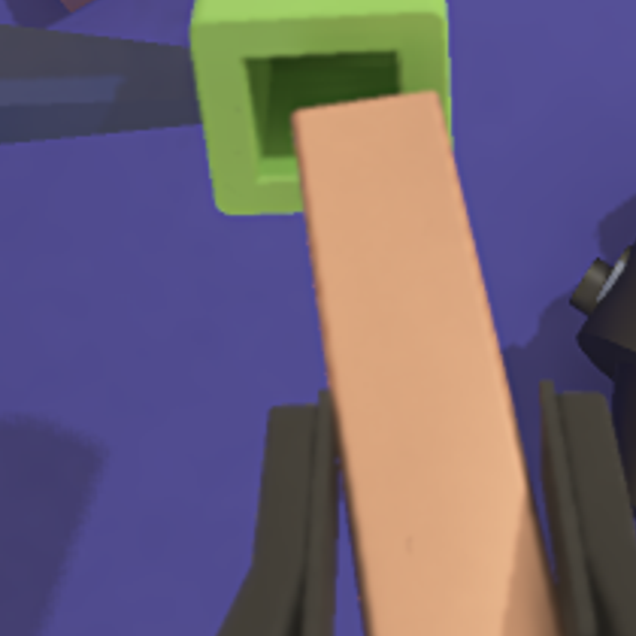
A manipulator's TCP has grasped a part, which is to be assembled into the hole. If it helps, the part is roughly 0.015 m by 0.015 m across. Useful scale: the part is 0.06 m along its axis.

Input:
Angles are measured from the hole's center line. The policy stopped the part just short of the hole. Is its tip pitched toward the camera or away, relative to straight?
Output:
Its tip is pitched toward the camera.

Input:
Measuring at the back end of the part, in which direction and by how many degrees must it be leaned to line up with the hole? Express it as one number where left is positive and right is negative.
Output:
+9°

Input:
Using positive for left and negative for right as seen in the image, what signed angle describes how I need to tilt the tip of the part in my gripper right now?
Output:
-9°

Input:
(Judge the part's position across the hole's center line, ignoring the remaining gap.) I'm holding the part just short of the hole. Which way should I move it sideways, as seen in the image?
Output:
Left.
